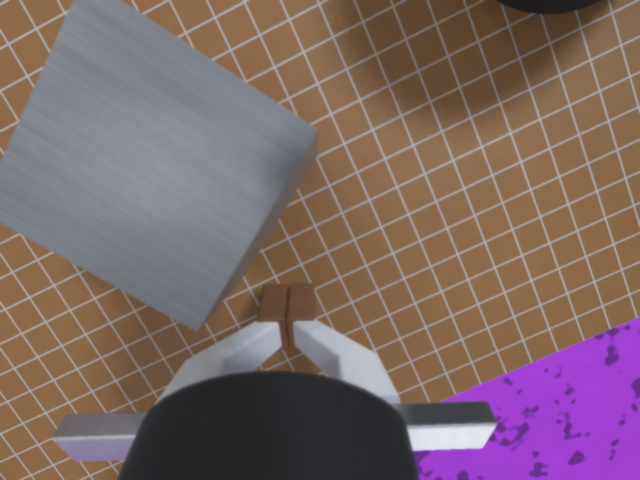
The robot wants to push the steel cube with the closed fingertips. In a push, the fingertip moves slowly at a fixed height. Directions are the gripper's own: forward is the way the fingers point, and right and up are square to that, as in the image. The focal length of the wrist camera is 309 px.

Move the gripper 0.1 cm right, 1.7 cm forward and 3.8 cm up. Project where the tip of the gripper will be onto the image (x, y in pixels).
(288, 183)

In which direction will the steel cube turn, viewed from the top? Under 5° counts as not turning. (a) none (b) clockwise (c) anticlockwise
c
